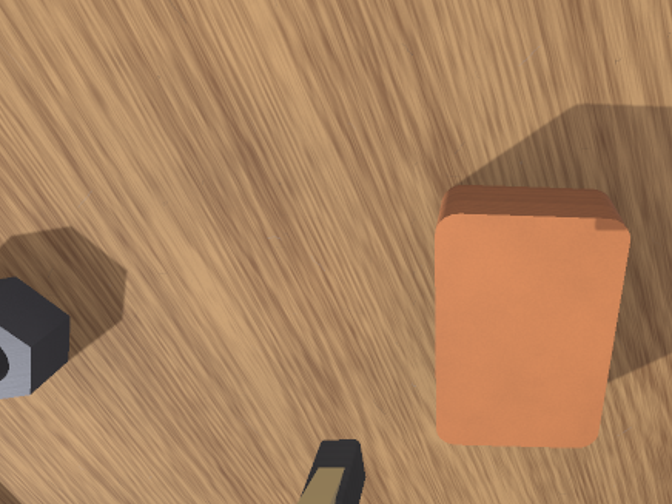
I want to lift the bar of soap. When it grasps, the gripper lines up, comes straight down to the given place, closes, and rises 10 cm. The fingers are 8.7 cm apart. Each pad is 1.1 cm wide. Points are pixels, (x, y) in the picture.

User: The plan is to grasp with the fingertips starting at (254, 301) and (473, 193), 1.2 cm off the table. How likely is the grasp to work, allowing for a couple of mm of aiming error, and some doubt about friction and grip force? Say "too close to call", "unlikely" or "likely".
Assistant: unlikely
